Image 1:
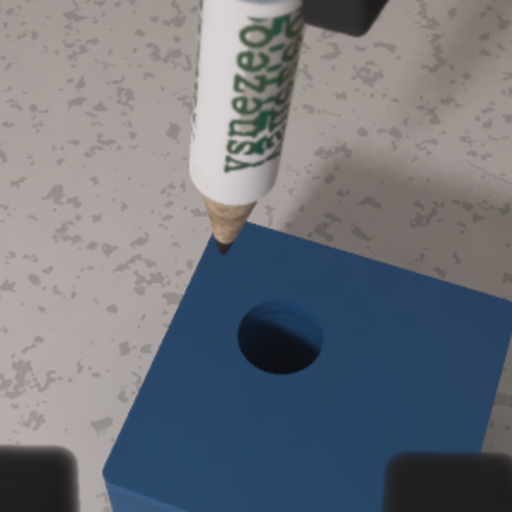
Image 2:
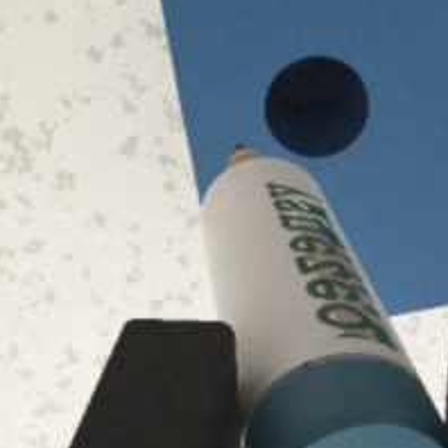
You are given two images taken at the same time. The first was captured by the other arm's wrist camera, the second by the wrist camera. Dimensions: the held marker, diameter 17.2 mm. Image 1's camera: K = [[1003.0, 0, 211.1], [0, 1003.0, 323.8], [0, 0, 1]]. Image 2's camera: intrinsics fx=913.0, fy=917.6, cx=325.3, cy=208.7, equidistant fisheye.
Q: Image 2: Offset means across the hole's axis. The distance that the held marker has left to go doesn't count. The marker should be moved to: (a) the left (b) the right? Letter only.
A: b
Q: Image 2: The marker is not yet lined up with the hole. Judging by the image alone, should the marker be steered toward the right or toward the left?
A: Toward the right
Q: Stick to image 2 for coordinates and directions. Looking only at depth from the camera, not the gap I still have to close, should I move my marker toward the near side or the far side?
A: Toward the far side.
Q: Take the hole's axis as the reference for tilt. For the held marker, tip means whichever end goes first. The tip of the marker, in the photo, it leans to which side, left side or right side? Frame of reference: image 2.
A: left
